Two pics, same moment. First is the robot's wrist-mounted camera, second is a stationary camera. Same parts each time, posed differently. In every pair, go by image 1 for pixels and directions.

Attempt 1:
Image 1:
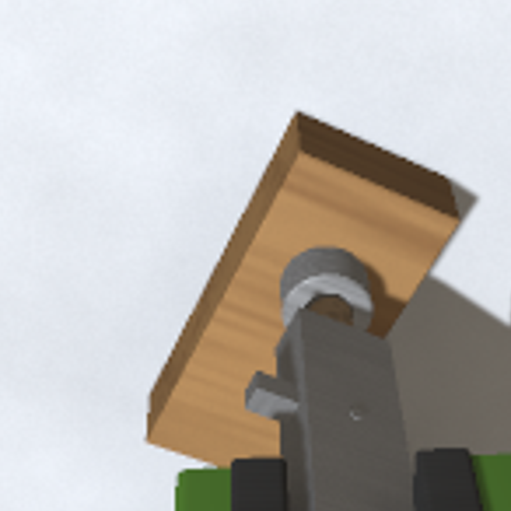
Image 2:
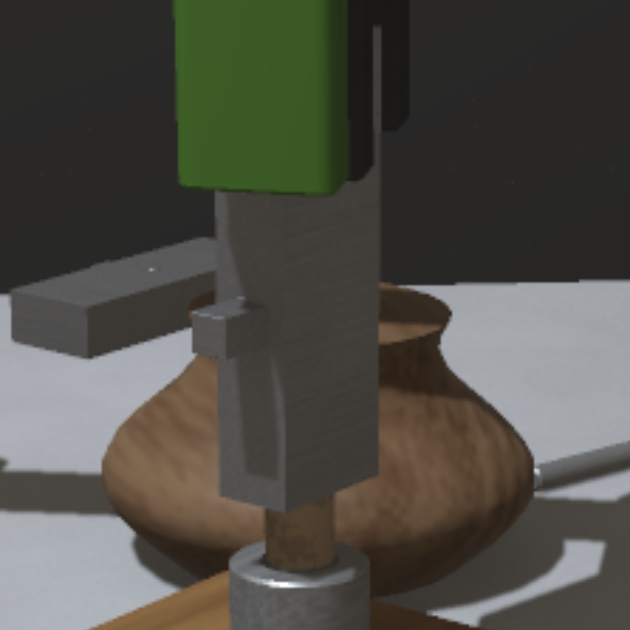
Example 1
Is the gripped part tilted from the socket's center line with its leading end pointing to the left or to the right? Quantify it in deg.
0 degrees
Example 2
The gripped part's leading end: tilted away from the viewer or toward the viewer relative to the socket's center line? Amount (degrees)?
0 degrees
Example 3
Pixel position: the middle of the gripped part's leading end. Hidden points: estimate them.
(329, 315)

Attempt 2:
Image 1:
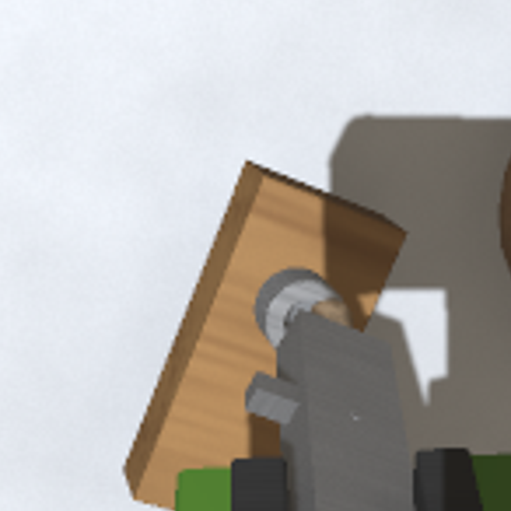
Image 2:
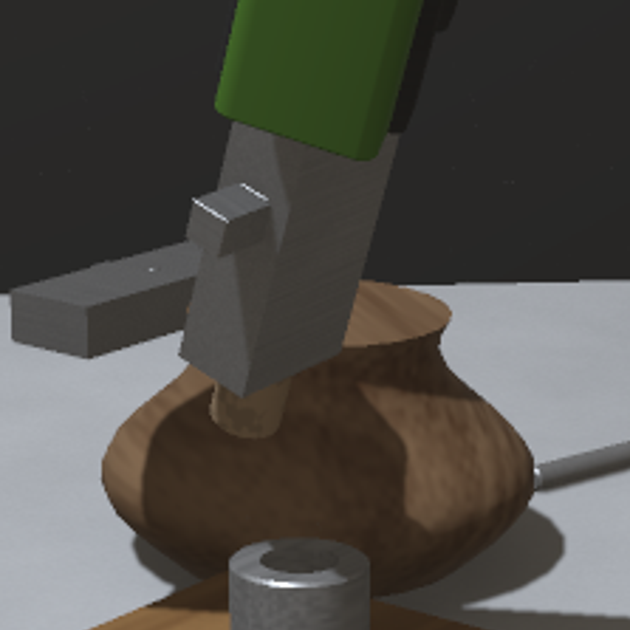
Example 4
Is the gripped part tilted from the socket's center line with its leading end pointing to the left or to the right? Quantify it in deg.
right, 12 degrees
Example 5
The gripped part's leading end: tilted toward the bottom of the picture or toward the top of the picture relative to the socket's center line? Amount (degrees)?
up, 16 degrees
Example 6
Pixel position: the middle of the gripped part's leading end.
(329, 317)

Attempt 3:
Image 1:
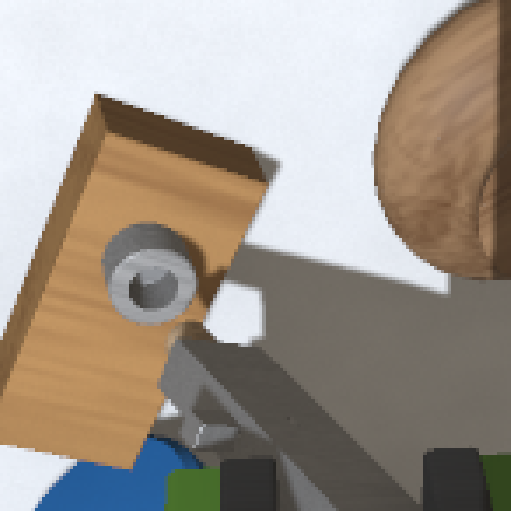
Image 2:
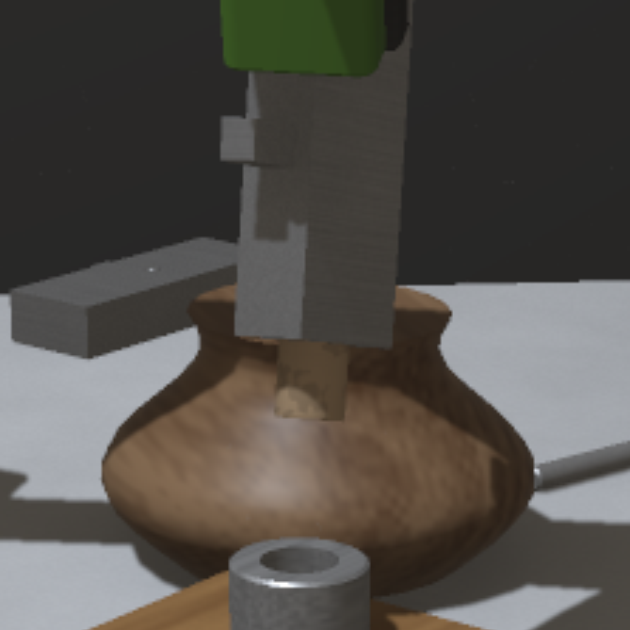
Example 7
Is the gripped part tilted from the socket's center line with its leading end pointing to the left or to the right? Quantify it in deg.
left, 17 degrees
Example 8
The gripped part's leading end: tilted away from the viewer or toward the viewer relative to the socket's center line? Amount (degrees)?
toward, 3 degrees
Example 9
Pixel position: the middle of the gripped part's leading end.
(185, 339)

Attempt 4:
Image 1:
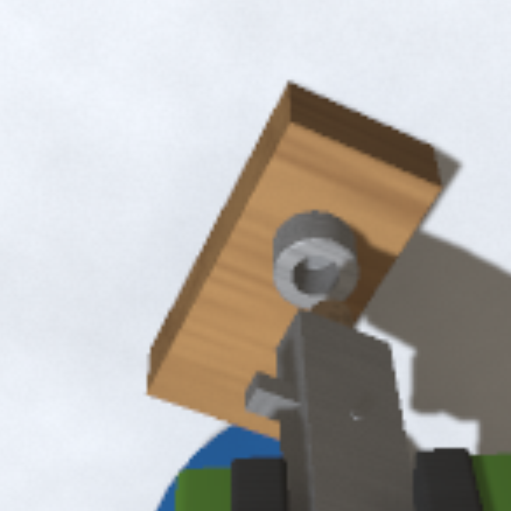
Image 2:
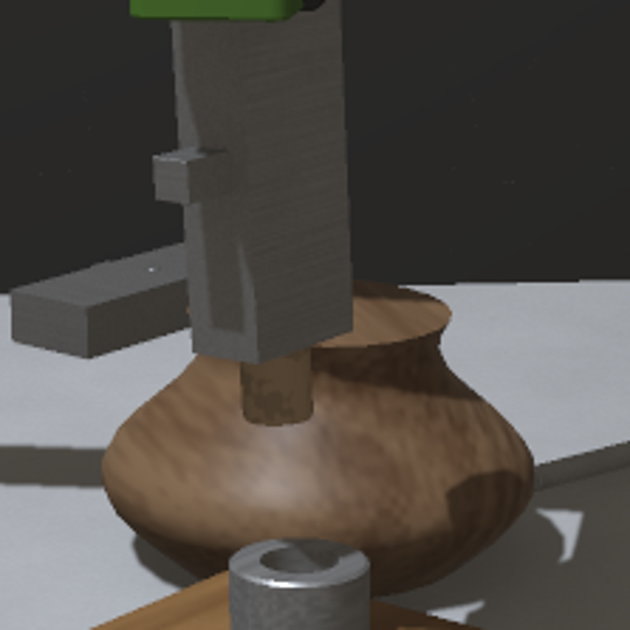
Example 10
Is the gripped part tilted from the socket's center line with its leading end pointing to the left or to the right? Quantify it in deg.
left, 1 degree
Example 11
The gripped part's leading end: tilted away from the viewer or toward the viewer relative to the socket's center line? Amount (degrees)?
away, 3 degrees
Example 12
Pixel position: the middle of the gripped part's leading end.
(329, 317)

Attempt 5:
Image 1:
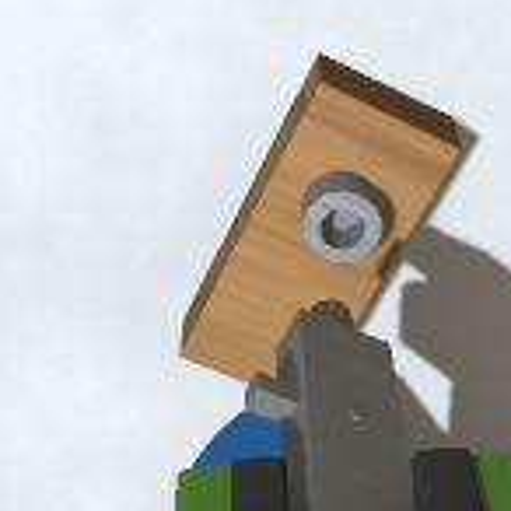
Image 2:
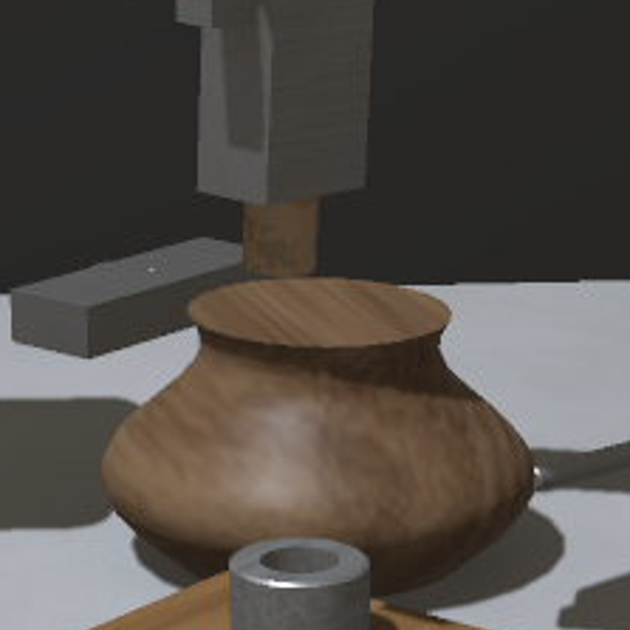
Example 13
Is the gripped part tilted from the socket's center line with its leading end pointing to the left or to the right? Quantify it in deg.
left, 2 degrees
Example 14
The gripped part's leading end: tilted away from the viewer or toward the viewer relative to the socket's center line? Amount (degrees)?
toward, 2 degrees
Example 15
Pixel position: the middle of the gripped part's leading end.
(329, 317)
